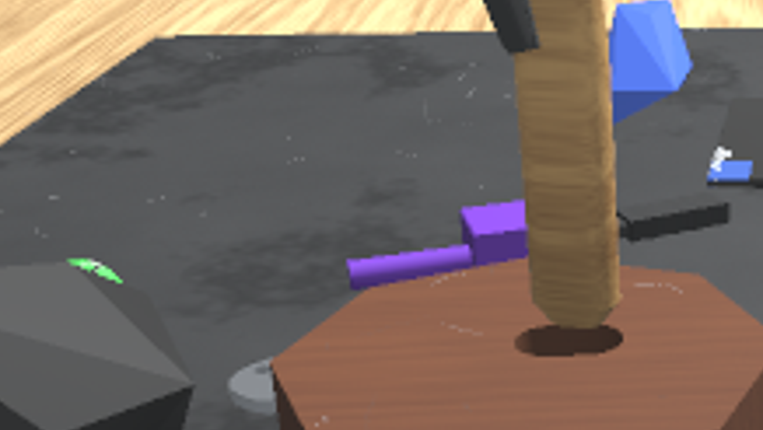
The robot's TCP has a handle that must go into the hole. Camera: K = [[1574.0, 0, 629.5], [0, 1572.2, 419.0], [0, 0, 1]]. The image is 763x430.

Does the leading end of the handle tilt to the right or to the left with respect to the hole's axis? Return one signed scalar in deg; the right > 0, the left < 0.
0
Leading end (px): (577, 320)
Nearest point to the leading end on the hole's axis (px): (567, 318)
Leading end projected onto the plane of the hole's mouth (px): (578, 341)
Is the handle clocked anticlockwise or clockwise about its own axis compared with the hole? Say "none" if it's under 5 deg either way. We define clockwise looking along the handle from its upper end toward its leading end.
Clockwise
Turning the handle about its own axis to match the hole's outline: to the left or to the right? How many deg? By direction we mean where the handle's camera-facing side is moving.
Right, 20 deg
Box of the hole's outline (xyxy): [514, 323, 623, 356]
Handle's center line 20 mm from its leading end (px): (570, 205)
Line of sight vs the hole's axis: 65 deg
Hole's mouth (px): (568, 339)
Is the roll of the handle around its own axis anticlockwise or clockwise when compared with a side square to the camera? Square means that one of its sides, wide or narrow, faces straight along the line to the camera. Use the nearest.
Clockwise
